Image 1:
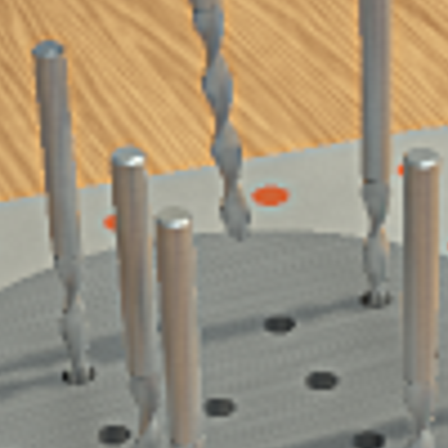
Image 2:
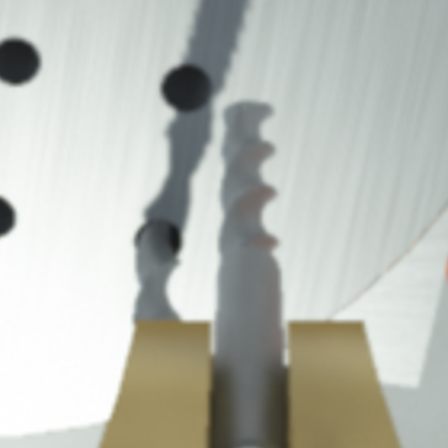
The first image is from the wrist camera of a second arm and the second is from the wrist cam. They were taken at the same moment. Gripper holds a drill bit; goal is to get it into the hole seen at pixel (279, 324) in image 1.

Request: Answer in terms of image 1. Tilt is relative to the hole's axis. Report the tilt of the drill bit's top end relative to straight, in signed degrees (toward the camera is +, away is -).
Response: +4°
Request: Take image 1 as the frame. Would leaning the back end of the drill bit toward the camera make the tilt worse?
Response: Yes
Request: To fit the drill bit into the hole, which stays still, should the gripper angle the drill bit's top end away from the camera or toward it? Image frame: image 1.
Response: Angle the top end 4 degrees away from the camera.
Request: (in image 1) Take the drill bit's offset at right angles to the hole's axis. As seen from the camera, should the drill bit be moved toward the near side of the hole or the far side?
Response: near
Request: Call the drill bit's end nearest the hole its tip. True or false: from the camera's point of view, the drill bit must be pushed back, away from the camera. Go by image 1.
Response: False
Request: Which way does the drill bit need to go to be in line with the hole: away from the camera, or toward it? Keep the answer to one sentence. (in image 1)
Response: It needs to go toward the camera.
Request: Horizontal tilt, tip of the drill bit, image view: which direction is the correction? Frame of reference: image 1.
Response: Left
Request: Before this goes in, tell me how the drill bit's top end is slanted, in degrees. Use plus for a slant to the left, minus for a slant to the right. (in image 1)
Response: +4°
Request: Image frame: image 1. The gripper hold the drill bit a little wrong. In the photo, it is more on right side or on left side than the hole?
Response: Left side
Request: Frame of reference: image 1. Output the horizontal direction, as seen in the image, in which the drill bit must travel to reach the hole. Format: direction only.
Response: right
